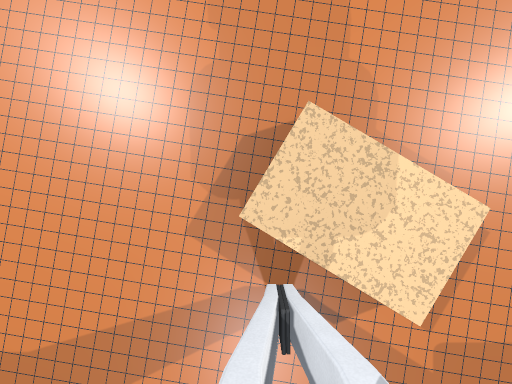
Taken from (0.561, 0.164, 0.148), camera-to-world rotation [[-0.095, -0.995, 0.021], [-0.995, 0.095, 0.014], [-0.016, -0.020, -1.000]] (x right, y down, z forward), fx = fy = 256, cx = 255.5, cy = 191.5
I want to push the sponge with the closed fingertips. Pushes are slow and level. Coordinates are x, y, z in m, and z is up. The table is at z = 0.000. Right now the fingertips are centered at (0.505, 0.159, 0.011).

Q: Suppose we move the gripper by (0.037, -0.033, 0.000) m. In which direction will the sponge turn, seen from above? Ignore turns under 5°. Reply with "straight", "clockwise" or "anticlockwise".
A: straight

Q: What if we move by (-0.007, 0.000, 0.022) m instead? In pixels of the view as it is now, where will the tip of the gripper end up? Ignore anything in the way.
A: (285, 338)
